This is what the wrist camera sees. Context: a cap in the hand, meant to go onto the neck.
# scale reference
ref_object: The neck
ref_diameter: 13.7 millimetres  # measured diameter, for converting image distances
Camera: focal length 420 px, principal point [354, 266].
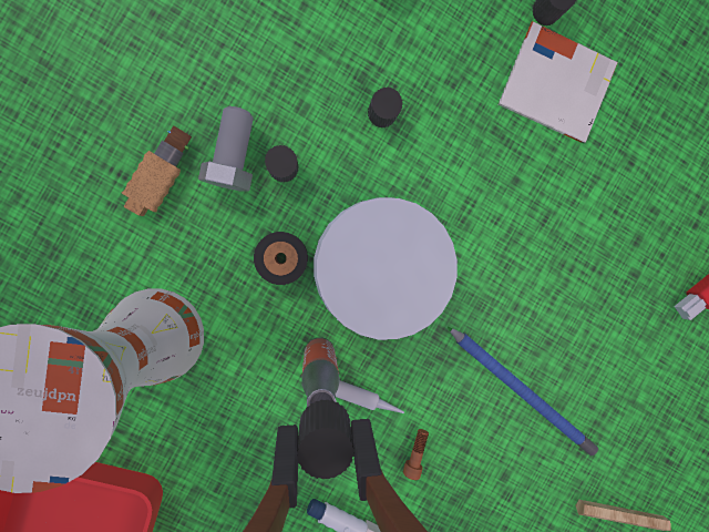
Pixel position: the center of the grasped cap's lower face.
[324, 422]

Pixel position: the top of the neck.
[321, 404]

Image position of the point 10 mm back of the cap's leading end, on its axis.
[325, 437]

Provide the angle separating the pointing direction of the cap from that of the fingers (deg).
6

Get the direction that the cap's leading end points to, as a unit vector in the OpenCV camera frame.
[-0.08, -0.18, 0.98]

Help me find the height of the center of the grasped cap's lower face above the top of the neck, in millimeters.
26.9

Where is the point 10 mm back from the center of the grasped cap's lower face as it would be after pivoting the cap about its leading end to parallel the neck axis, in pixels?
[325, 434]

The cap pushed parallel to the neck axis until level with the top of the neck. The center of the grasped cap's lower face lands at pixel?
[323, 398]

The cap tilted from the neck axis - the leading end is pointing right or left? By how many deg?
1° right

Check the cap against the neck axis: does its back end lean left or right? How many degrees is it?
1° left

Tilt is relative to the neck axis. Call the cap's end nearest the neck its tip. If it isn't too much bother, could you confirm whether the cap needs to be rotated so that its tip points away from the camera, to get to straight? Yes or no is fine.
Yes

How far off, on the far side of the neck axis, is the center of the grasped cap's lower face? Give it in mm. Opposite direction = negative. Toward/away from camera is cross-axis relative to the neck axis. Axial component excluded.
-2.6
